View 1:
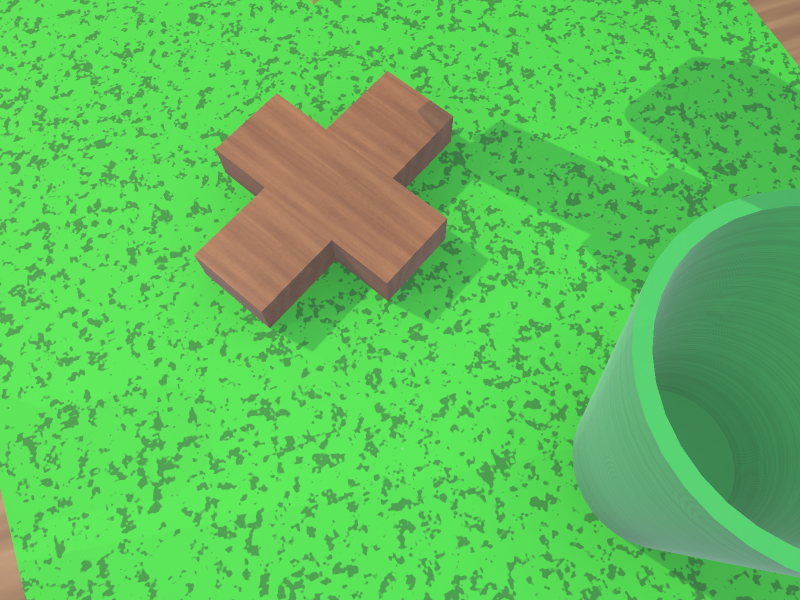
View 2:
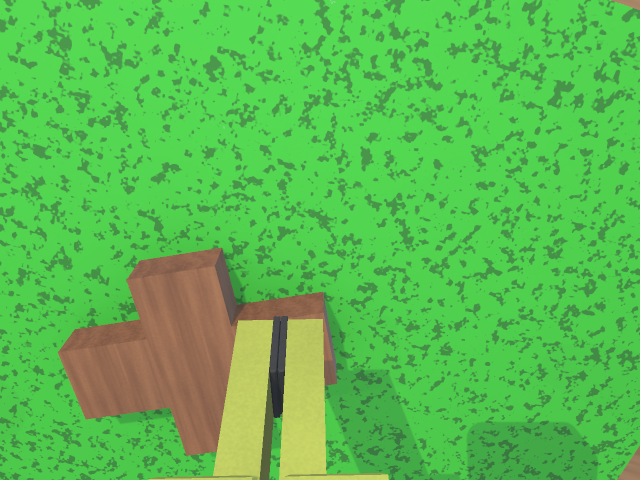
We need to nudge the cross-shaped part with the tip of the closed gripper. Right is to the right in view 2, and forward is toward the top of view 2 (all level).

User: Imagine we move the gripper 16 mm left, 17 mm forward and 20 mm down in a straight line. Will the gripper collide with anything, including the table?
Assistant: No
